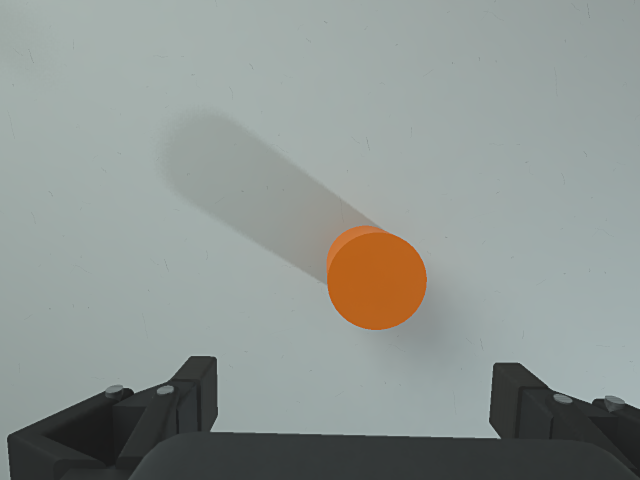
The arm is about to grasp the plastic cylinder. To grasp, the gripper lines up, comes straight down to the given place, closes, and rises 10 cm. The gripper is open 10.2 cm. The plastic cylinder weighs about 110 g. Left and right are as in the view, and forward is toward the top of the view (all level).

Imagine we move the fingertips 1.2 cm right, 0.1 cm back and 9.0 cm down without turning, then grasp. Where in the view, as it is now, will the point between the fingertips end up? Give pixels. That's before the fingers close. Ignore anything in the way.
(360, 314)

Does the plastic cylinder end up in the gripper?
No.

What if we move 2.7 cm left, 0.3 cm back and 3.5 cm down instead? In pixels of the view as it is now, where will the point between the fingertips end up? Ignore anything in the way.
(290, 355)

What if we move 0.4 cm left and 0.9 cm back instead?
(341, 411)

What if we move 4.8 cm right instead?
(482, 390)

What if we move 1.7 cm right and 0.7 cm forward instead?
(400, 373)
